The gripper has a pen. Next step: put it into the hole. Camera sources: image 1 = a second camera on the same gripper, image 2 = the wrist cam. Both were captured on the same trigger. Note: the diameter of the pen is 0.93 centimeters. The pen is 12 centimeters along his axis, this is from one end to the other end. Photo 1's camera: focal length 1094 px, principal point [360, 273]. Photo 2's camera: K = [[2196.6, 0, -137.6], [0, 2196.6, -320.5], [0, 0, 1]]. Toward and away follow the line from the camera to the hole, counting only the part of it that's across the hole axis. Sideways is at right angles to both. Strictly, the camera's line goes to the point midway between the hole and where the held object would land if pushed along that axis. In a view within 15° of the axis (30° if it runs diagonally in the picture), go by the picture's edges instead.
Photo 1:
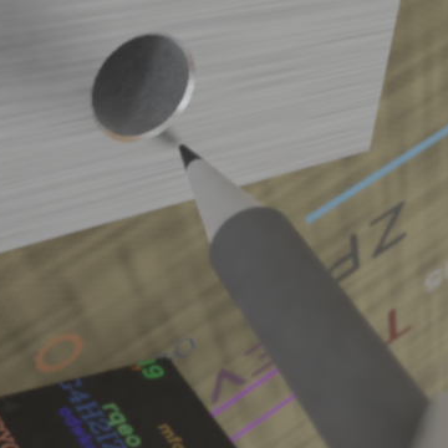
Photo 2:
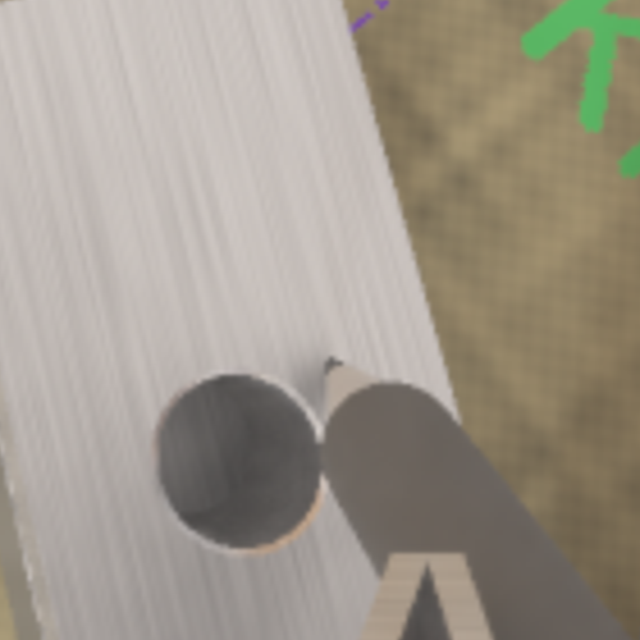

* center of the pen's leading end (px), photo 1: [182, 147]
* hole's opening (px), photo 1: [144, 88]
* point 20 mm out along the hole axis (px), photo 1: [251, 178]
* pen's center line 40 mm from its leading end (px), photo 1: [326, 351]
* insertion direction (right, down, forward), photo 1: [-0.64, -0.54, 0.55]
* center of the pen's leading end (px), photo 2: [331, 363]
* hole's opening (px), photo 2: [240, 460]
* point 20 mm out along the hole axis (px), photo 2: [281, 474]
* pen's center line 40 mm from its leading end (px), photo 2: [458, 553]
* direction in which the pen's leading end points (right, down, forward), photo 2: [0.03, 0.04, 1.00]
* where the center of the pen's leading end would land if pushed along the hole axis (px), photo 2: [329, 363]
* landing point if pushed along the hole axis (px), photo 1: [179, 144]
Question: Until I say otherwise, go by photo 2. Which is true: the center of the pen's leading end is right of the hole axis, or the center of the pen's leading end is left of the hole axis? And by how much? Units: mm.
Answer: right, 7.1 mm
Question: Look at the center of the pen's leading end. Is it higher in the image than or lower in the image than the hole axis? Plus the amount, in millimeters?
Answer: higher, 6.9 mm
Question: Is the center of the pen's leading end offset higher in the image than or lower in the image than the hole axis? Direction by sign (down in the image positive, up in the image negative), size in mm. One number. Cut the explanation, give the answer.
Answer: -6.9
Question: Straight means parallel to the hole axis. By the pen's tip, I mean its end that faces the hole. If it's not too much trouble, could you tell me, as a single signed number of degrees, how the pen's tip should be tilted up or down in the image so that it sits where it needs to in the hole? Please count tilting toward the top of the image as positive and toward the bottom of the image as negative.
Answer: -15°
